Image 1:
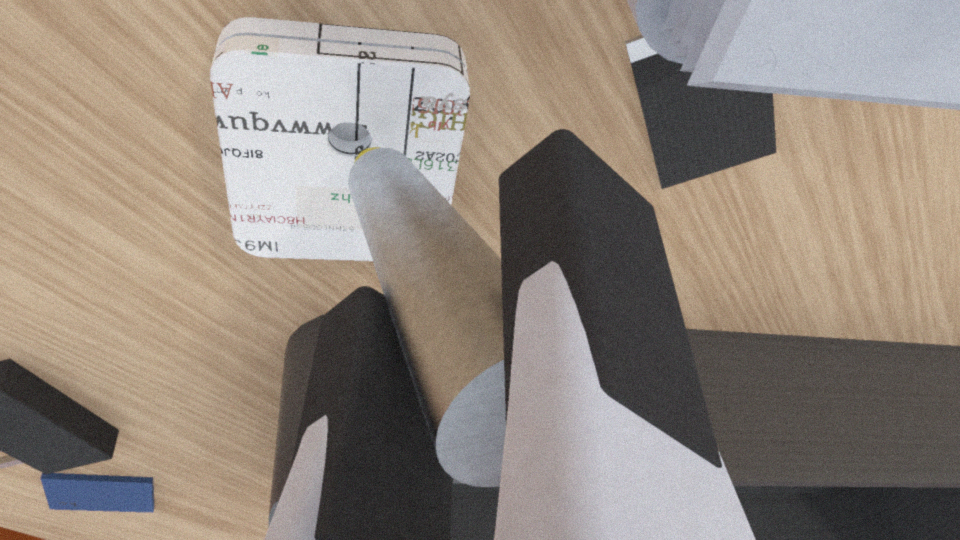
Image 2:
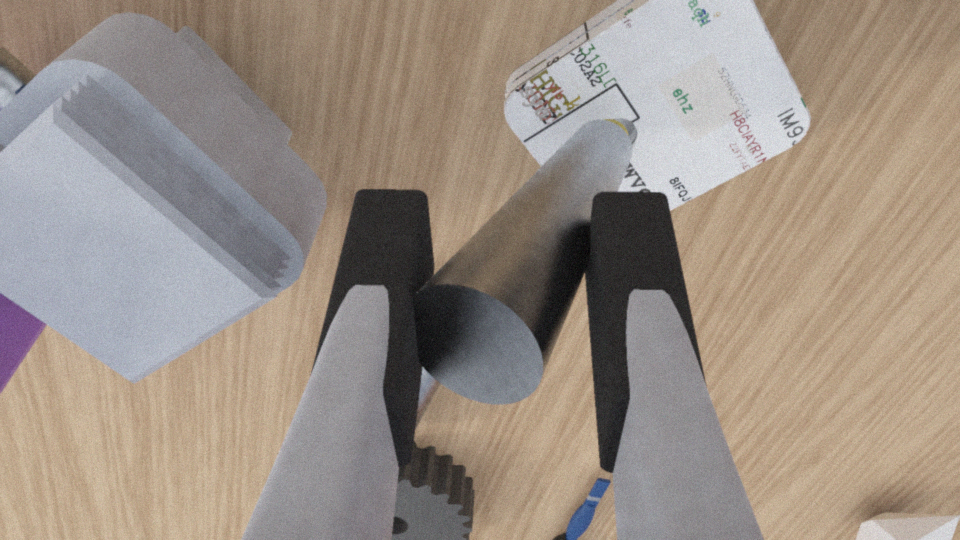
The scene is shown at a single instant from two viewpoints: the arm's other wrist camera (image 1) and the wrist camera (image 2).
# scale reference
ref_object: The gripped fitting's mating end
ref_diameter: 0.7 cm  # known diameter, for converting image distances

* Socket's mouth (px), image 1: x=349, y=140
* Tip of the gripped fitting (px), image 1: x=373, y=165
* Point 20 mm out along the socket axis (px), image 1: x=346, y=225
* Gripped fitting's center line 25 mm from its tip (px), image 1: x=418, y=241
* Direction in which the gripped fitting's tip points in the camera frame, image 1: [-0.36, -0.53, 0.76]
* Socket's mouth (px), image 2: x=618, y=136
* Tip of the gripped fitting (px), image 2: x=610, y=135
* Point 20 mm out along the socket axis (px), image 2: x=629, y=193
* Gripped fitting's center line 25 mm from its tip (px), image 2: x=566, y=202
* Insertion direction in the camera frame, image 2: [0.05, -0.63, 0.77]
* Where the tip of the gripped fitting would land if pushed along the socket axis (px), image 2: x=607, y=120
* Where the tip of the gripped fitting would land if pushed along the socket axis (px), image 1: x=373, y=142

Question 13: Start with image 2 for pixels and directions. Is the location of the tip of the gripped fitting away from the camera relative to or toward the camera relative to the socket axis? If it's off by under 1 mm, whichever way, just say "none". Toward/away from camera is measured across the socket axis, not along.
Toward

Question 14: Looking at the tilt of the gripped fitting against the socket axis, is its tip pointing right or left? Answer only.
Right

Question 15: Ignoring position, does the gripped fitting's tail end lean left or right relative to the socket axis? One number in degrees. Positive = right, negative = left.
-20.3

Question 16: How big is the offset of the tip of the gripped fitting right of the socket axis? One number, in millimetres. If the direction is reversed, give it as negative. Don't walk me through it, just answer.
-1.3

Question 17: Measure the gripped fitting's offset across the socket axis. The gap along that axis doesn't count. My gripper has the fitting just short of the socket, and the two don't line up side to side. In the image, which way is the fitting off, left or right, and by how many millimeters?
Left, 1.3 mm

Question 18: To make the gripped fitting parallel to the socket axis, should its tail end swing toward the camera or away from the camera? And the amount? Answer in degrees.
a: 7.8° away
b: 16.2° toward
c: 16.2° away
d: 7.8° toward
a

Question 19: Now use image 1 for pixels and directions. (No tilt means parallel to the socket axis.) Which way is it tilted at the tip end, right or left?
left

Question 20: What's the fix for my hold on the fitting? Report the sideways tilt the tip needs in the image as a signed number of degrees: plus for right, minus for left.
14.1°

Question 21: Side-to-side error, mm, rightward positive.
4.0 mm

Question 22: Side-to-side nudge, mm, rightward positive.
-4.0 mm
